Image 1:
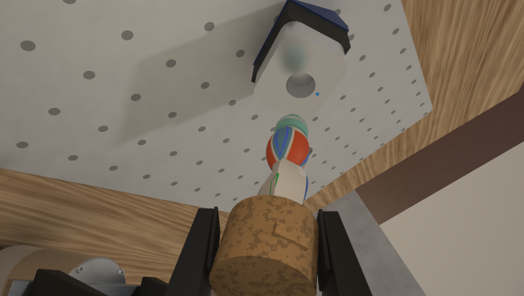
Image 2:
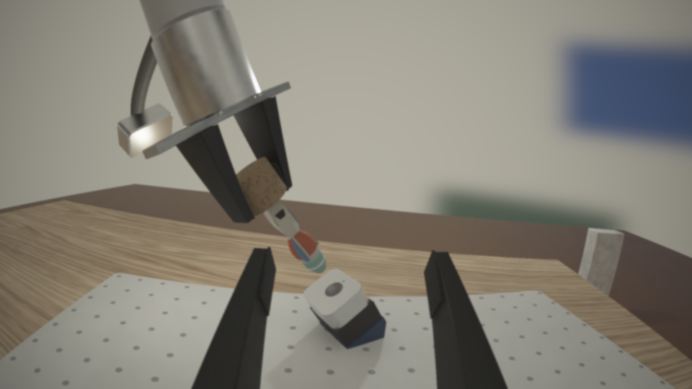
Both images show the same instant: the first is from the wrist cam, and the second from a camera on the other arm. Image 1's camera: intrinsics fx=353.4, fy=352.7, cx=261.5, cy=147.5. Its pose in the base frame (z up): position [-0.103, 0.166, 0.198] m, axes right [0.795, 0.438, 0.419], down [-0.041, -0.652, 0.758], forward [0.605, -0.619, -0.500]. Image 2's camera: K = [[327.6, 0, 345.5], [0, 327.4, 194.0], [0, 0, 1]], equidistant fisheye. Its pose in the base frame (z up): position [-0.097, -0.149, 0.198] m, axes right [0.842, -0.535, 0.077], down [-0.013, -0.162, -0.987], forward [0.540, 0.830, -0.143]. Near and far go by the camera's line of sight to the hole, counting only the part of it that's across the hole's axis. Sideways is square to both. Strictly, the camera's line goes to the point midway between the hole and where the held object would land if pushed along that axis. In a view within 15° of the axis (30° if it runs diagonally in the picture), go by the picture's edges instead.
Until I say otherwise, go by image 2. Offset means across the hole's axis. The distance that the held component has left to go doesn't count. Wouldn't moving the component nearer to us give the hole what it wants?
No
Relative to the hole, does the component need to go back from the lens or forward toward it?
Back from the lens, 6 mm.
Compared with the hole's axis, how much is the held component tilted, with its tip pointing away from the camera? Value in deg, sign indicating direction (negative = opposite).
0
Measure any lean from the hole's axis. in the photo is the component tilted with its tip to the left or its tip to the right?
right
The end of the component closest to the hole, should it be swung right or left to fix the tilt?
It should be swung left.
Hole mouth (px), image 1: (300, 85)
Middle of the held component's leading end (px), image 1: (293, 121)
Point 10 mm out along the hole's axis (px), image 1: (300, 95)
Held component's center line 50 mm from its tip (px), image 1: (281, 184)
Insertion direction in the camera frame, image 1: [0.08, -0.66, 0.75]
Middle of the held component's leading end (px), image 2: (321, 269)
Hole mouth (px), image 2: (333, 289)
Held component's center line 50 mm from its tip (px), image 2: (285, 224)
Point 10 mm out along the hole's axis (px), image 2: (328, 281)
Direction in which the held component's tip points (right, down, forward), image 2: [0.49, 0.76, 0.43]
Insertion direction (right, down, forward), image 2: [0.39, 0.82, 0.41]
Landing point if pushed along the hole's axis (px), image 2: (336, 292)
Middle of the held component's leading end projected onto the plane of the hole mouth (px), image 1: (293, 92)
